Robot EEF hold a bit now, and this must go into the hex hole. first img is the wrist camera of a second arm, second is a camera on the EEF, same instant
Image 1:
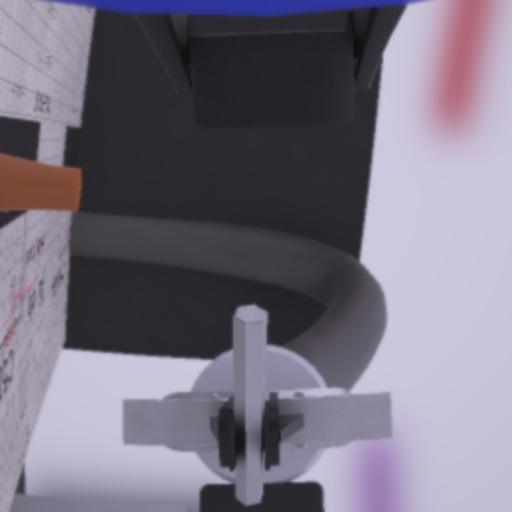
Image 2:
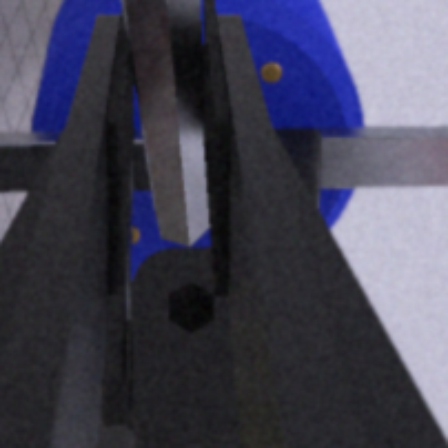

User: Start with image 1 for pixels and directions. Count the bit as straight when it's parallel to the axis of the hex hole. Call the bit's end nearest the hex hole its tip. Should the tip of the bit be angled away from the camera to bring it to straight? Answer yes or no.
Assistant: yes
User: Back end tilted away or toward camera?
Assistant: away
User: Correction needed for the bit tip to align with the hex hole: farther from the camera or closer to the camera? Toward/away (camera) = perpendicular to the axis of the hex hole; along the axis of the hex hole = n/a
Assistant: closer
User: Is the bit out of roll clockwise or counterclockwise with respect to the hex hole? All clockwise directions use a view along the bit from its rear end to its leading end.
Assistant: counterclockwise
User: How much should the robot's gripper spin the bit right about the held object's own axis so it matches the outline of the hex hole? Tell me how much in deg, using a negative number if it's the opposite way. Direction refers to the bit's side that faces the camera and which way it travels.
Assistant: 12
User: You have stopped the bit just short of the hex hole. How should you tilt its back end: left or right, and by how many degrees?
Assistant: Right, 3°
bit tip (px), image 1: [250, 313]
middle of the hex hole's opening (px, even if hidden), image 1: [250, 118]
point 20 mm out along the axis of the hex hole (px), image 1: [254, 218]
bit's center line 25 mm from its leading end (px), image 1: [249, 393]
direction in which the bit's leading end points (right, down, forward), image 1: [0.01, -0.91, -0.41]
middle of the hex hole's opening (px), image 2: [191, 307]
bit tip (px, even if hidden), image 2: [182, 218]
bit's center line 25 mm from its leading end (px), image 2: [175, 146]
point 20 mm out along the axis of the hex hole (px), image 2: [193, 250]
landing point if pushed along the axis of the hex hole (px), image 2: [178, 355]
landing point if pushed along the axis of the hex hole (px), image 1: [239, 112]
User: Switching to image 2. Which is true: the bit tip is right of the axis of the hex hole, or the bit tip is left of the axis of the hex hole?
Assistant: left
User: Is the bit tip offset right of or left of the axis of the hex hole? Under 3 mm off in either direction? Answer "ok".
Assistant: ok
